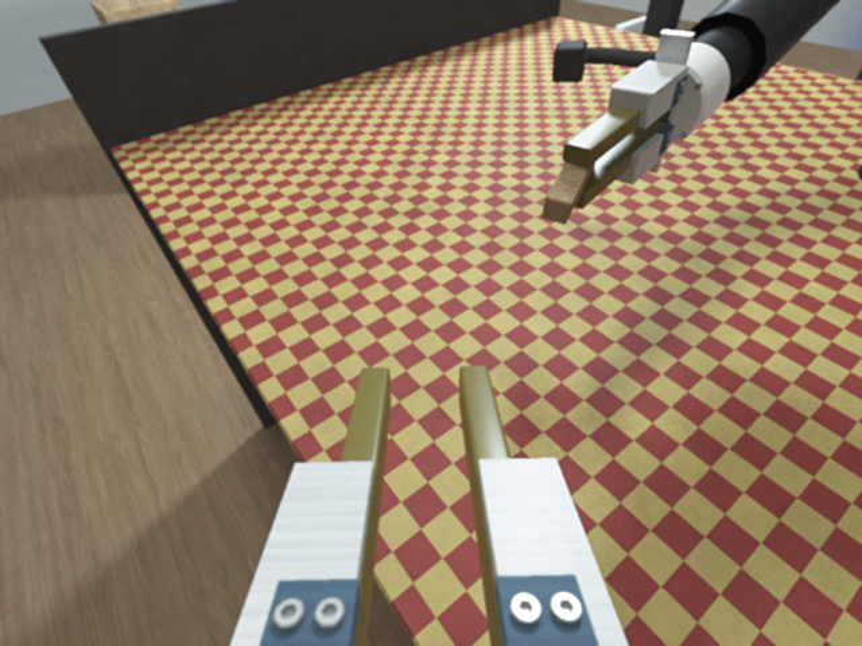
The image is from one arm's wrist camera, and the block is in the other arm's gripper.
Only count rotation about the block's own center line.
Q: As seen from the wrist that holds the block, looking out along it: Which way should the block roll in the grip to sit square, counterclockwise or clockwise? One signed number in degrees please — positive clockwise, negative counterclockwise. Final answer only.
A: 8

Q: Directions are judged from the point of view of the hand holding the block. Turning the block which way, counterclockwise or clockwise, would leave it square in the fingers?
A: clockwise
